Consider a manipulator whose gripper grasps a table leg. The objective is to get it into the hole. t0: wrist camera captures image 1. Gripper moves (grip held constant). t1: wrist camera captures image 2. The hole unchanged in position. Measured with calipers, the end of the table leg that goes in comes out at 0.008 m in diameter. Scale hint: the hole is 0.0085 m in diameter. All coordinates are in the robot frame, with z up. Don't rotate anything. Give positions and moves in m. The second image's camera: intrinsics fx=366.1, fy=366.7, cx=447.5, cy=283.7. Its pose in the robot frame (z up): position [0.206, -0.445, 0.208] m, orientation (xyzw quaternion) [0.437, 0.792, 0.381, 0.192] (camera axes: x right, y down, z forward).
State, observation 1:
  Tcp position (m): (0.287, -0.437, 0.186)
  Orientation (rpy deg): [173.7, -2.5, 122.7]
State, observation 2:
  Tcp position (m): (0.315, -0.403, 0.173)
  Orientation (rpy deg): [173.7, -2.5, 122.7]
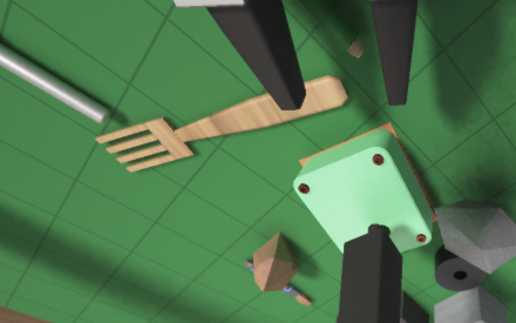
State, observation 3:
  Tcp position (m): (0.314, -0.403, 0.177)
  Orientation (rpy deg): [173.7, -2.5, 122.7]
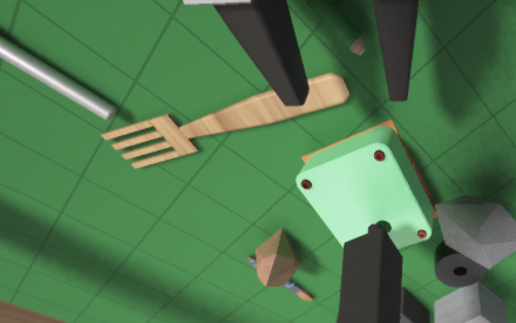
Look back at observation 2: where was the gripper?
(0.315, -0.403, 0.173)
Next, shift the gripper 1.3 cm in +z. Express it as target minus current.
(0.000, 0.000, 0.013)
